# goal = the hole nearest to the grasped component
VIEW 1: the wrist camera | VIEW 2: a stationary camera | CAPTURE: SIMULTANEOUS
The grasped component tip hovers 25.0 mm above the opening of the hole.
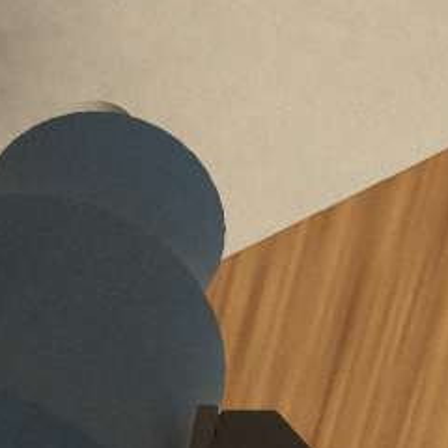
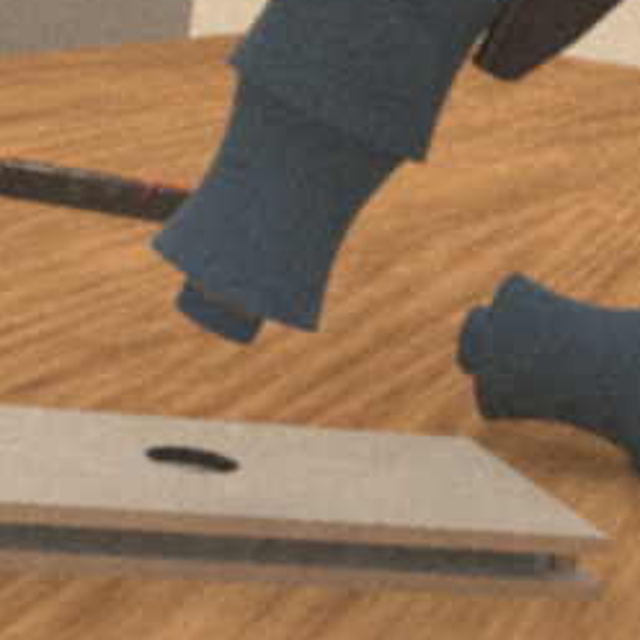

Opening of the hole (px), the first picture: (91, 150)
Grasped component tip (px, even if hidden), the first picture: (112, 204)
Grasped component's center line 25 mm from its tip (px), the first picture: (75, 285)
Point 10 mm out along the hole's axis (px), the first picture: (100, 170)
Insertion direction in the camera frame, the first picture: [-0.33, -0.26, 0.91]
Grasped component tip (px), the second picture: (212, 324)
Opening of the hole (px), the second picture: (191, 459)
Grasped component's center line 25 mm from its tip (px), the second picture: (276, 202)
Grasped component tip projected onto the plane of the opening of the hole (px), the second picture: (194, 460)
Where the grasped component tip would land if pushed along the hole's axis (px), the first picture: (88, 149)
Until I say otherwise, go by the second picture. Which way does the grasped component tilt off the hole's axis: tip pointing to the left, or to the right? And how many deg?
Left, 19°
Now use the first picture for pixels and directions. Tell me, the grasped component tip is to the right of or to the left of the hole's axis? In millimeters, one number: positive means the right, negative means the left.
-0.4
